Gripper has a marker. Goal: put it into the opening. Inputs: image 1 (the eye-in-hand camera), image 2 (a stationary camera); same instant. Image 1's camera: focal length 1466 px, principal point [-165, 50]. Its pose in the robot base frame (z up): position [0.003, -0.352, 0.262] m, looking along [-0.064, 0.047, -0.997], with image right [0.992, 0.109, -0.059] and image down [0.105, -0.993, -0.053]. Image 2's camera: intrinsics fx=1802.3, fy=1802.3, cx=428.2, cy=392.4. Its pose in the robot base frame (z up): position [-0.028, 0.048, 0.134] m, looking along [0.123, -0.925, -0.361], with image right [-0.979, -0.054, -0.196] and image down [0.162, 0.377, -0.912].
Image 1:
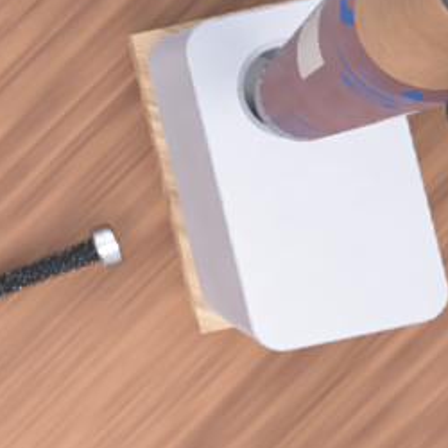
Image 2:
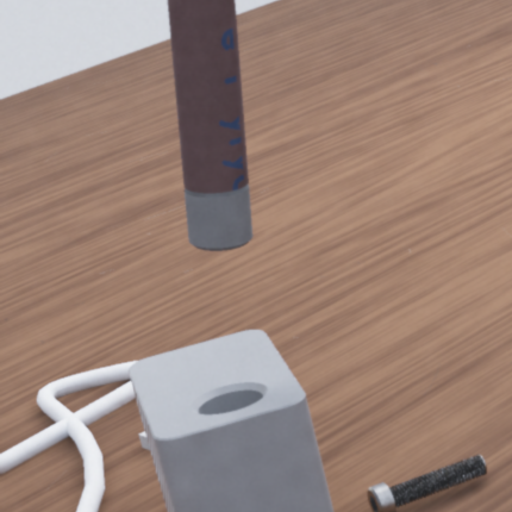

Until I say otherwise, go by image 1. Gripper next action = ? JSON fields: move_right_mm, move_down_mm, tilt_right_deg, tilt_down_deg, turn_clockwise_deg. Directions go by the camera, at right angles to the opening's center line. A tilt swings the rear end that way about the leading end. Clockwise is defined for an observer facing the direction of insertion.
{"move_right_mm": 6.8, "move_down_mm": -2.3, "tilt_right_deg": 9, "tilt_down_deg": 2, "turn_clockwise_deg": 0}
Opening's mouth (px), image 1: [287, 87]
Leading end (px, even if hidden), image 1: [301, 95]
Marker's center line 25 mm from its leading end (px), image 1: [317, 85]
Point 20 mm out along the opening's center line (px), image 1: [317, 84]
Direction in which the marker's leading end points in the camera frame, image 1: [0.22, 0.09, 0.97]
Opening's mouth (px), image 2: [229, 398]
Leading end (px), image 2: [221, 242]
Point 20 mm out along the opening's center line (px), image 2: [208, 318]
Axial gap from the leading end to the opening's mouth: 36.4 mm
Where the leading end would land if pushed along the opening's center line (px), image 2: [258, 388]
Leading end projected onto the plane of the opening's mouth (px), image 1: [250, 100]
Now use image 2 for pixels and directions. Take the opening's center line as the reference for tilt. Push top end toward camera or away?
away
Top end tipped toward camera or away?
toward
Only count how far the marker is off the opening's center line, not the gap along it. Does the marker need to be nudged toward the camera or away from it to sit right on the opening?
Toward it
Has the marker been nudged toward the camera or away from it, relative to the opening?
Away from it
